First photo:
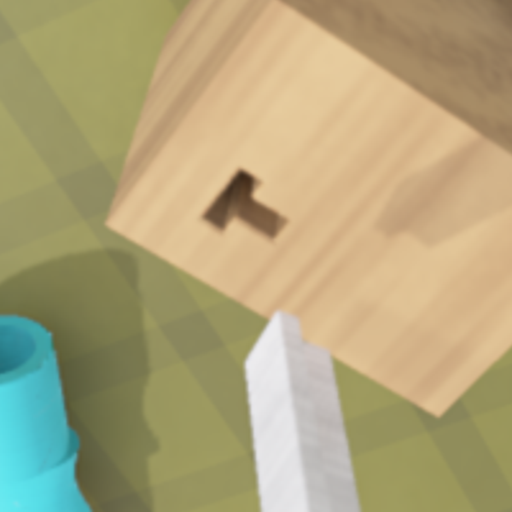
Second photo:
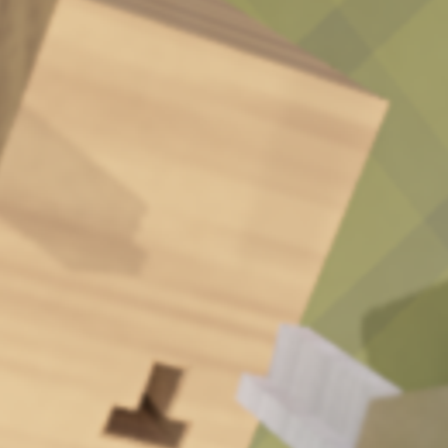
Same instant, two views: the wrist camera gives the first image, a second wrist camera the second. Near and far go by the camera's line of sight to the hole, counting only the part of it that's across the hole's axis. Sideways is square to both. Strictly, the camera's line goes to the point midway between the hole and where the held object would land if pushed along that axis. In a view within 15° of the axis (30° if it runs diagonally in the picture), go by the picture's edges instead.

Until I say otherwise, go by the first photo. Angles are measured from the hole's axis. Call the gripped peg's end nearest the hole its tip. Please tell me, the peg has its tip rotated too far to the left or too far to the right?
Too far to the left.
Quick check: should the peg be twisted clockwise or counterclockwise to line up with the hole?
clockwise
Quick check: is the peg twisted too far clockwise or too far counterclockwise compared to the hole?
counterclockwise
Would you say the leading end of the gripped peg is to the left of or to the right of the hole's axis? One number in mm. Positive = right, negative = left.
7.1
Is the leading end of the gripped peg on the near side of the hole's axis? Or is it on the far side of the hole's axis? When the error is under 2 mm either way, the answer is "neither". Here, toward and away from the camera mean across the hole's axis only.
far side
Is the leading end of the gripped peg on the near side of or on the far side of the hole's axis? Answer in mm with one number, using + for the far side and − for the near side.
10.0
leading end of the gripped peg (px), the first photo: (292, 348)
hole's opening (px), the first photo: (251, 213)
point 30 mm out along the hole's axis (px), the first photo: (223, 375)
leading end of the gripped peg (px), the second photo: (284, 365)
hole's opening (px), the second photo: (155, 404)
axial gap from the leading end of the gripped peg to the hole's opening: 11.6 mm
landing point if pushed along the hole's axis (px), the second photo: (241, 322)
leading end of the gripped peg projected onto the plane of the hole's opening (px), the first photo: (299, 288)
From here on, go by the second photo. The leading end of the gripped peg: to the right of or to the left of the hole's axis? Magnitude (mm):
right, 12.2 mm
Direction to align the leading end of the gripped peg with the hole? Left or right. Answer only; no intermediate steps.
left
